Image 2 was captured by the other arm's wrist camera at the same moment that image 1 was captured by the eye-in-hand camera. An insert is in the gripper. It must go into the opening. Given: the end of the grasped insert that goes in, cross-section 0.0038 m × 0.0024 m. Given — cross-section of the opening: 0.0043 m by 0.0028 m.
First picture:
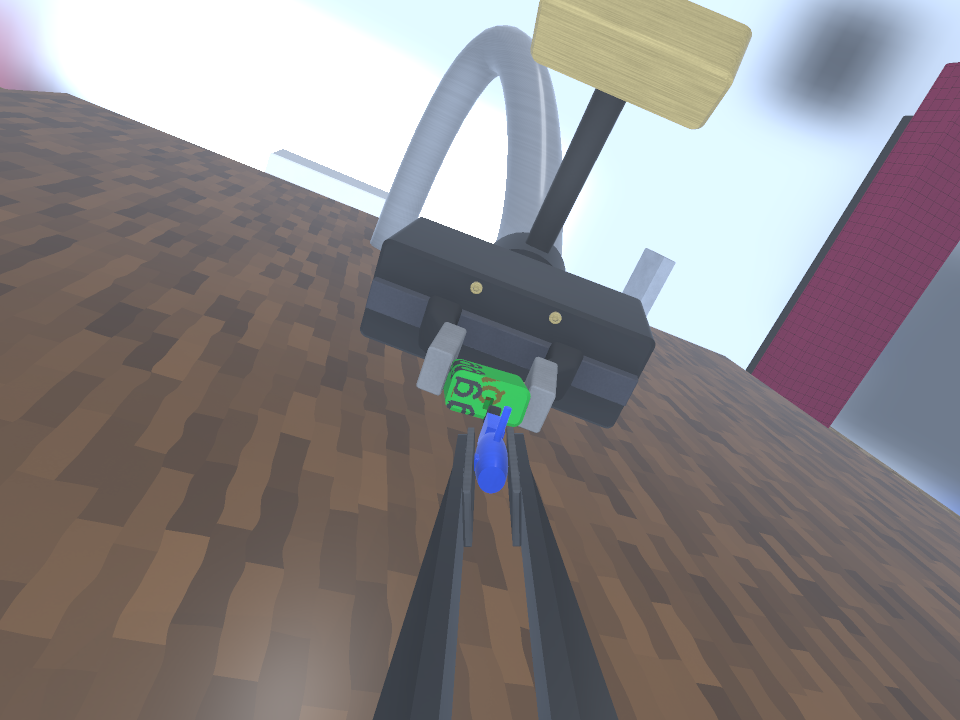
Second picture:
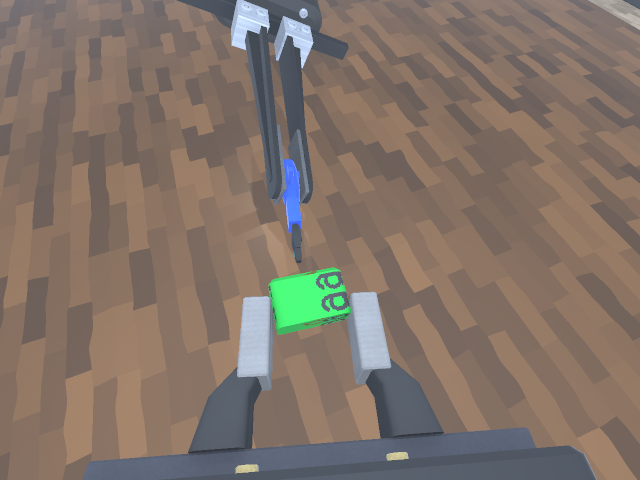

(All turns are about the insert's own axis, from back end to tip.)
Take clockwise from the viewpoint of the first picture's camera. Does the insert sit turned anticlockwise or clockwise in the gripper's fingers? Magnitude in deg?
clockwise, 19°
